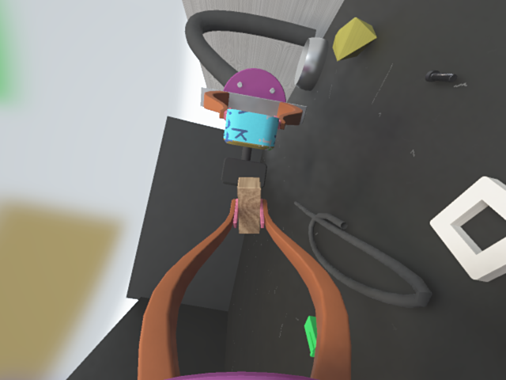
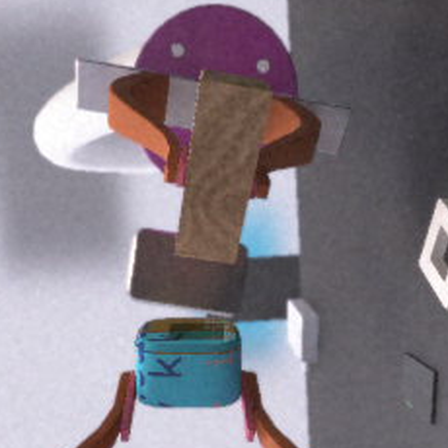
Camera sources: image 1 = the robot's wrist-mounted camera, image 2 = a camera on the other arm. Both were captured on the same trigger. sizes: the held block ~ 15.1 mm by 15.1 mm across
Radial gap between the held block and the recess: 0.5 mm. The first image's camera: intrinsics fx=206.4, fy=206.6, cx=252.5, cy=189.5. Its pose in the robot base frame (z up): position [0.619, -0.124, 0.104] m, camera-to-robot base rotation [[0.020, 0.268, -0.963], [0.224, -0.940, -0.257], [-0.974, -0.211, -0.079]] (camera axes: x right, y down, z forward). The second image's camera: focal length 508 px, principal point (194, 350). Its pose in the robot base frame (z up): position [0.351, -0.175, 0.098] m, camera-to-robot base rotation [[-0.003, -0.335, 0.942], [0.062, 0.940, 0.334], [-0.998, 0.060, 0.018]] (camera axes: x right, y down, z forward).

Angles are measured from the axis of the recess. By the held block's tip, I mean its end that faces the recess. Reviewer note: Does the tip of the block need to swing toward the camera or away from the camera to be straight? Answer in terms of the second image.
The tip needs to swing 14.6° toward the camera.

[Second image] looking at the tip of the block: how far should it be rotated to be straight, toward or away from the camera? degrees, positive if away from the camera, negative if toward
-14.6°

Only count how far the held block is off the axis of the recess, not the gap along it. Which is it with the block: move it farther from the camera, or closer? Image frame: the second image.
Move it farther from the camera, 6 mm.

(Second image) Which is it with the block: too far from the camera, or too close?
Too close to the camera, 6 mm.

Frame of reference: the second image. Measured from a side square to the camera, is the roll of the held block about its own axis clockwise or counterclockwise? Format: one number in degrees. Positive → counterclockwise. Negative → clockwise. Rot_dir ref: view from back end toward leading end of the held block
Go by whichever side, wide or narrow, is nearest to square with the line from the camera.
3.8

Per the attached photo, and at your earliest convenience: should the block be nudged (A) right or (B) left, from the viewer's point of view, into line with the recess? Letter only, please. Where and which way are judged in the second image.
B

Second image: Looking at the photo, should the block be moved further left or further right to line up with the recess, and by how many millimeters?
Further left, 2 mm

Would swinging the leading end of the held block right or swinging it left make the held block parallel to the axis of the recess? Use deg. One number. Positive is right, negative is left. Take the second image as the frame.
9.2

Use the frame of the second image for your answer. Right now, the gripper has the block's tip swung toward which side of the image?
Left

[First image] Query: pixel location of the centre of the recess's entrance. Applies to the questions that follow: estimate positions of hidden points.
(252, 146)

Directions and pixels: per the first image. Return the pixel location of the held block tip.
(249, 182)

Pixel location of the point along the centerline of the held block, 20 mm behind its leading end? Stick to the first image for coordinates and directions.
(249, 206)

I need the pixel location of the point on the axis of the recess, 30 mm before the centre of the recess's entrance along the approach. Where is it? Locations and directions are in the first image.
(245, 192)

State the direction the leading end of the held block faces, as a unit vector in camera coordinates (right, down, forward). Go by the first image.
[0.01, -0.86, -0.50]

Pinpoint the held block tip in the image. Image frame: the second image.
(204, 248)

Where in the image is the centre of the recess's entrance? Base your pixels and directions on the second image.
(197, 330)

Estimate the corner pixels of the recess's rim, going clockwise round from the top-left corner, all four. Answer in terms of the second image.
(170, 322), (224, 322), (227, 339), (167, 339)

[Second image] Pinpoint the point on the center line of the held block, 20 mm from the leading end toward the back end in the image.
(218, 169)

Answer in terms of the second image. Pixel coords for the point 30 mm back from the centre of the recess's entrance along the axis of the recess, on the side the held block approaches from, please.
(197, 222)

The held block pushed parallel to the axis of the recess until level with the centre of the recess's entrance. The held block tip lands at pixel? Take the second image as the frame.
(204, 337)

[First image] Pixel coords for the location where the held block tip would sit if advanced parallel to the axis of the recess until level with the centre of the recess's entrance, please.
(255, 146)

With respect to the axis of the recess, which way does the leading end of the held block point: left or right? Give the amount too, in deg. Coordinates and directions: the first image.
8.5° left

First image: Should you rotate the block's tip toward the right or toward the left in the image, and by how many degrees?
Toward the right, 8.5°
